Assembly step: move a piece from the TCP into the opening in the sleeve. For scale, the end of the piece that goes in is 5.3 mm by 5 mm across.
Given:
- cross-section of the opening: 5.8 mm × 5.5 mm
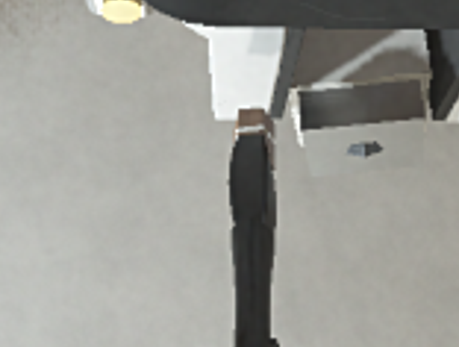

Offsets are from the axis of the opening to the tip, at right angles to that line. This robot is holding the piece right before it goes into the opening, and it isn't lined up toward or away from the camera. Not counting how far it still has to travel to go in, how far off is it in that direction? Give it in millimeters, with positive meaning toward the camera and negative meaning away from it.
+16.8 mm
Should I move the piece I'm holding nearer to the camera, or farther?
I should move it farther.
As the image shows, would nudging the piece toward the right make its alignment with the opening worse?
No
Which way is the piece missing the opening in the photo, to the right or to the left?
It's missing it to the left.
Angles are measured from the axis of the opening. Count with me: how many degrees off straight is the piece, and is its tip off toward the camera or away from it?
17.6 degrees, away from the camera.
